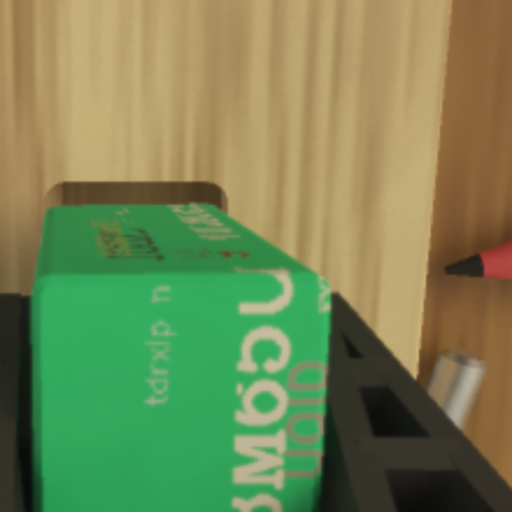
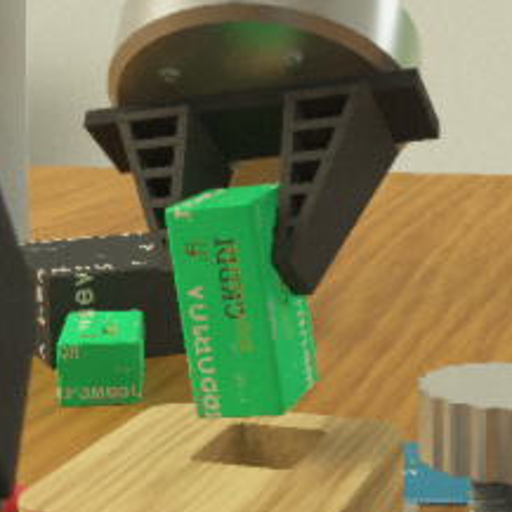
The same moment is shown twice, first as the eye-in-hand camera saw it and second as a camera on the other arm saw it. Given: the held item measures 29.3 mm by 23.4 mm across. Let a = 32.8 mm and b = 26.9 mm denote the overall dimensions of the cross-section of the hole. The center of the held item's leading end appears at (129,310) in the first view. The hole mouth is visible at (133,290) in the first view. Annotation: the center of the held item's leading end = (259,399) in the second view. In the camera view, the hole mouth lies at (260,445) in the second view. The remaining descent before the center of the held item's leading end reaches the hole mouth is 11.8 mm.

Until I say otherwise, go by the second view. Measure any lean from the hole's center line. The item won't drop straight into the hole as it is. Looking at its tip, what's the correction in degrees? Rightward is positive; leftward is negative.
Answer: -7°

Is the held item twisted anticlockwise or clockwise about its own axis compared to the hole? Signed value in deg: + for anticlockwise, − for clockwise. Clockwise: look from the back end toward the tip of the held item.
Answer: 0

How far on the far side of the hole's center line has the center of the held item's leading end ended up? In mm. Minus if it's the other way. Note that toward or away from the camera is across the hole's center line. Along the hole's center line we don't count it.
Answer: -0.1

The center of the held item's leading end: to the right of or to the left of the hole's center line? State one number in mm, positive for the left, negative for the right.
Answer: 0.0

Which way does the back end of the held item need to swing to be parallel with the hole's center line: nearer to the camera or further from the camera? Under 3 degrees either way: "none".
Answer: none

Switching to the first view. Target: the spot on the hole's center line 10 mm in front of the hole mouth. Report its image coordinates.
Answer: (130,307)

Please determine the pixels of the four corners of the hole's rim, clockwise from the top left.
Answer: (43,181), (229,181), (221,397), (46,390)

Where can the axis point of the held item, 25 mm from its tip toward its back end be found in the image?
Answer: (146,360)

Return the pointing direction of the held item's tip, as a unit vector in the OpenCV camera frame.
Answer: [0.04, -0.21, 0.98]

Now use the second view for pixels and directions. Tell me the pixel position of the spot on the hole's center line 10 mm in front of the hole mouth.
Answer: (259,406)

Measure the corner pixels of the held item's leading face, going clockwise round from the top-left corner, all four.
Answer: (198,418), (238,384), (316,381), (282,415)

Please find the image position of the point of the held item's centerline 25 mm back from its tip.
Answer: (244,302)

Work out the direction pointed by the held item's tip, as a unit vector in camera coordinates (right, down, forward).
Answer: [0.14, 0.98, 0.11]

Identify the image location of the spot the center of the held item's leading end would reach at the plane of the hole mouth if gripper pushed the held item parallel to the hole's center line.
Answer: (260,445)

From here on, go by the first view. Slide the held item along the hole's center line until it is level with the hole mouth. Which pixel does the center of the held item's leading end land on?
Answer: (133,290)
